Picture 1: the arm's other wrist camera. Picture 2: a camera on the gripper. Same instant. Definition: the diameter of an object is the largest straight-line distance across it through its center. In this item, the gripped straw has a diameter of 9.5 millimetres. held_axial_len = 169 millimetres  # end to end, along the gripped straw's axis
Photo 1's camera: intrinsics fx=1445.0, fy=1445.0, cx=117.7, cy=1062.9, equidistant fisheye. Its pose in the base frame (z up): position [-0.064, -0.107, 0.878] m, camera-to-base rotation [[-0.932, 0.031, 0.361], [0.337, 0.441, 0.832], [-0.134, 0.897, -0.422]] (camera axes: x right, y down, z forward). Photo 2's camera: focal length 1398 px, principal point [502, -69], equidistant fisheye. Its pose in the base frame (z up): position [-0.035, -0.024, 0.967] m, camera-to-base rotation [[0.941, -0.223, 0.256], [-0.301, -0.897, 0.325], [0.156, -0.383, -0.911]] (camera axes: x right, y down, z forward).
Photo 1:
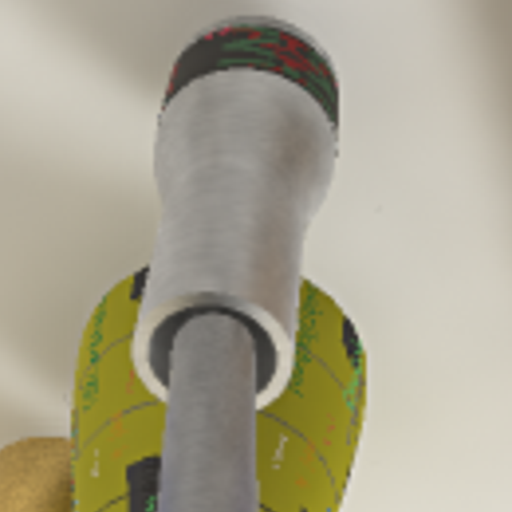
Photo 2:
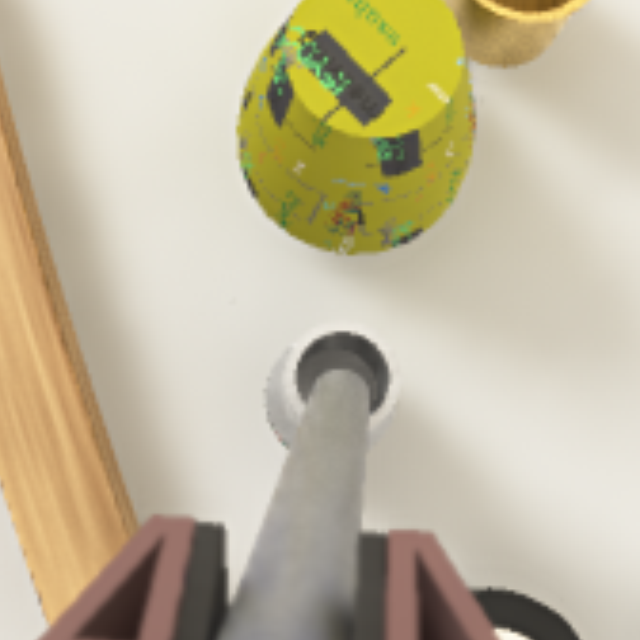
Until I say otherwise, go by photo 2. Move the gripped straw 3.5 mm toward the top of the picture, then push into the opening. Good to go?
No. Swing the gripped straw's rear end 4.0 deg to the right and 11.8 deg toward the top of the picture, pivoting on its leading end. Then make that move, and guide it straight in.
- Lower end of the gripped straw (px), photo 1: [213, 350]
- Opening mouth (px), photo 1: [212, 356]
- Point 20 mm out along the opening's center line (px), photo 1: [195, 462]
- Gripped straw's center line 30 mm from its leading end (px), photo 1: [208, 473]
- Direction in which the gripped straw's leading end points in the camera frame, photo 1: [0.07, -0.80, 0.60]
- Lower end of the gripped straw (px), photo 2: [340, 397]
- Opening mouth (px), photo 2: [342, 377]
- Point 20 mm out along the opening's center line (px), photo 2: [349, 367]
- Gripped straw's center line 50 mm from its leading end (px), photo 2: [328, 453]
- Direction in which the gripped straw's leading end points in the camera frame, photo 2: [-0.08, 0.19, 0.98]
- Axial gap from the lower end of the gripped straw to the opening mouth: 3.3 mm
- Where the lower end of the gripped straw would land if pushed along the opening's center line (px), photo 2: [339, 398]
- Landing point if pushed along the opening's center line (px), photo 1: [216, 333]

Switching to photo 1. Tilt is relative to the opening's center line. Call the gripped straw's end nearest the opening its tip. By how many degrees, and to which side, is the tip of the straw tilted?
2.7° to the left

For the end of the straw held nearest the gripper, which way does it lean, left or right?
right
